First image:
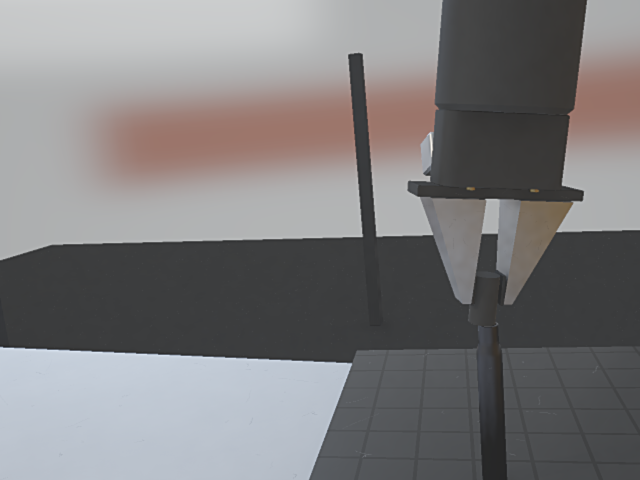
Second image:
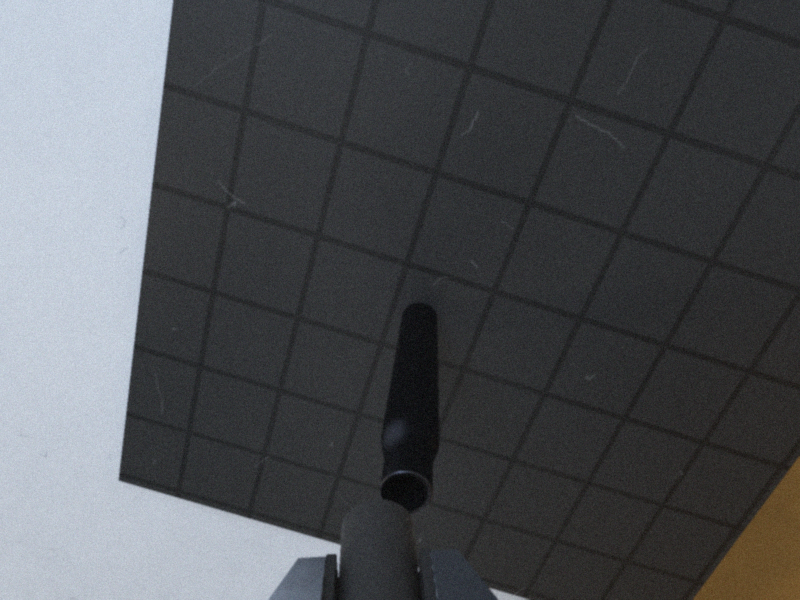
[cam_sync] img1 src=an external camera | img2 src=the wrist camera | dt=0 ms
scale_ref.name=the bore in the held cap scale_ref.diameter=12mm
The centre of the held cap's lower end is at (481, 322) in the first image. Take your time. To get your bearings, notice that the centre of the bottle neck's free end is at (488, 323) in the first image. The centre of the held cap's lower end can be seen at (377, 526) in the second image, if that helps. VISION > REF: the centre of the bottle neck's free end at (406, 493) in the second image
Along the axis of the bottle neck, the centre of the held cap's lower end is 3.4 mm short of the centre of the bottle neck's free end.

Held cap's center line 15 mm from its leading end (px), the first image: (484, 296)

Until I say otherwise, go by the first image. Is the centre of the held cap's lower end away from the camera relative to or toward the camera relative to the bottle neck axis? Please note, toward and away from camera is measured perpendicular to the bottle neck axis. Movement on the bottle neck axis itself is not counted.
Toward

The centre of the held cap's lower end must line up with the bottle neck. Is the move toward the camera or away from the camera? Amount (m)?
0.007 m away
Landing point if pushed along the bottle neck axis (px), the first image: (481, 328)
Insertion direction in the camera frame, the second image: [0.07, -0.34, 0.94]
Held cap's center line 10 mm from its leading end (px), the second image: (378, 569)
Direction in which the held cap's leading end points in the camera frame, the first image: [-0.04, 0.98, 0.20]
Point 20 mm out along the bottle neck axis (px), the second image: (399, 579)

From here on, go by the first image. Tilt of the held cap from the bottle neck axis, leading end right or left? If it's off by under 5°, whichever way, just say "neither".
Left
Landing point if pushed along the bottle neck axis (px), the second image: (379, 513)

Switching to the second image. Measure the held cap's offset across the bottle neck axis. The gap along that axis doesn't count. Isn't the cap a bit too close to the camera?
No

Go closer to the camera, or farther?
Closer.
